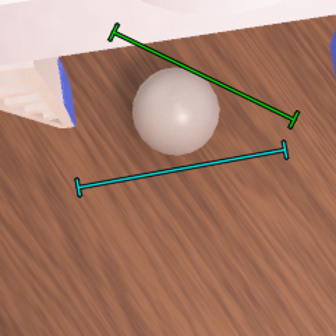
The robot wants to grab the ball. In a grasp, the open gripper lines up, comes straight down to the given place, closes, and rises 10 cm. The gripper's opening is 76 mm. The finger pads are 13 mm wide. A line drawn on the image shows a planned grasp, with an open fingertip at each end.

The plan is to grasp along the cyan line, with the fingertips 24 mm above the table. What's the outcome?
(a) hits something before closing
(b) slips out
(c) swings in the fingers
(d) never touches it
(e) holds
d
